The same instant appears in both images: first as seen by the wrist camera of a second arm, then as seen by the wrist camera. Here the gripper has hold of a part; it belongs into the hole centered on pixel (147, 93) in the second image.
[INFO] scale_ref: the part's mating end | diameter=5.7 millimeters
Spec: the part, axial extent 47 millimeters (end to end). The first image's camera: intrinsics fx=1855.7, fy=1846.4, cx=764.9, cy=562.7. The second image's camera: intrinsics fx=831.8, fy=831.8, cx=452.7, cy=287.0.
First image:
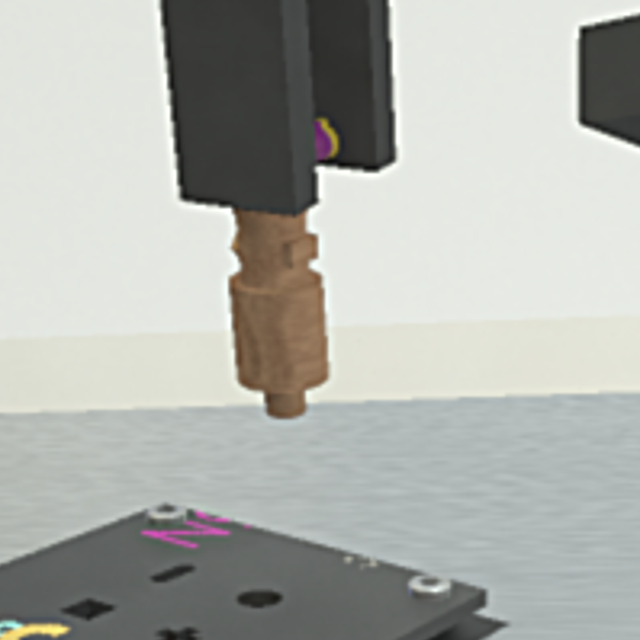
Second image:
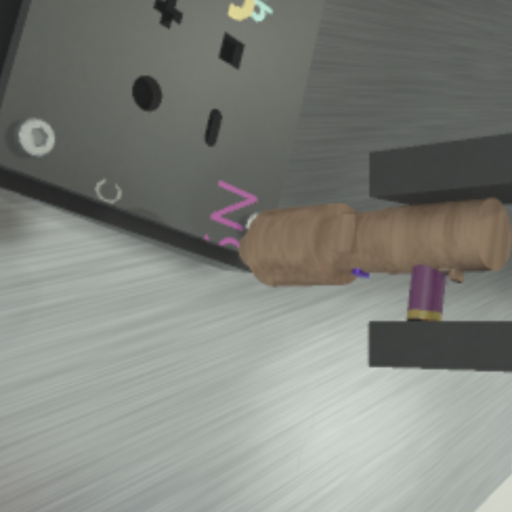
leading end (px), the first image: [286, 411]
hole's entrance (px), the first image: [259, 598]
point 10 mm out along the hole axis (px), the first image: [257, 527]
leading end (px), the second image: [250, 249]
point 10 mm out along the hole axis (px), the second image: [187, 90]
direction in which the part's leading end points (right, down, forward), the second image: [-0.84, 0.02, 0.53]
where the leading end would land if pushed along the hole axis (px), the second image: [180, 244]
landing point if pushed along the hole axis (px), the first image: [289, 527]

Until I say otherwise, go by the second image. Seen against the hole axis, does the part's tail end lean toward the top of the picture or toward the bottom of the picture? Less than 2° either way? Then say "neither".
up

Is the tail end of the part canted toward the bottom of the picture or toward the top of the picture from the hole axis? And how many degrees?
6° up

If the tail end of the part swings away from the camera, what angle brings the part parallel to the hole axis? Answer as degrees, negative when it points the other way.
-1

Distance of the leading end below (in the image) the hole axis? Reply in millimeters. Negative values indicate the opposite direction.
26

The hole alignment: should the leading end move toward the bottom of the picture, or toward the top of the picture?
up

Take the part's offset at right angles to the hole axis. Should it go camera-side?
Yes.

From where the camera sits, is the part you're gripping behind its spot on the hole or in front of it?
Behind

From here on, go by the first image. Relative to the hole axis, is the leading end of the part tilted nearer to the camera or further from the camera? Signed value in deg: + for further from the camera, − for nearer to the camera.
5
